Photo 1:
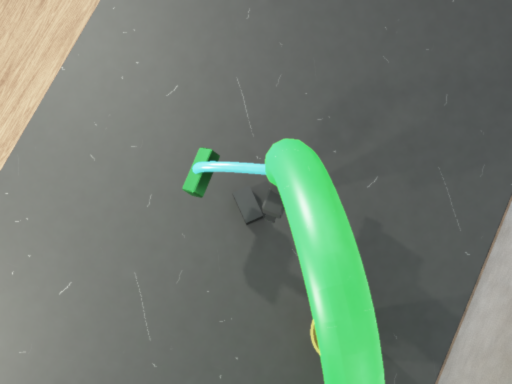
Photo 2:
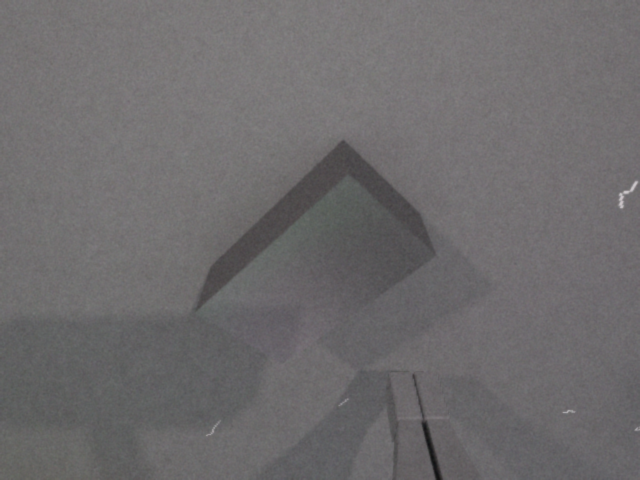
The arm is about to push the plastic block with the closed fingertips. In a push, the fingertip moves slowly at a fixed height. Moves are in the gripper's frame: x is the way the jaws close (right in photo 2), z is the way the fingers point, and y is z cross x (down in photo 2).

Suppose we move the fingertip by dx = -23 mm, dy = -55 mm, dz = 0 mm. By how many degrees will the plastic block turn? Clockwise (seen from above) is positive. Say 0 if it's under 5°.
-40
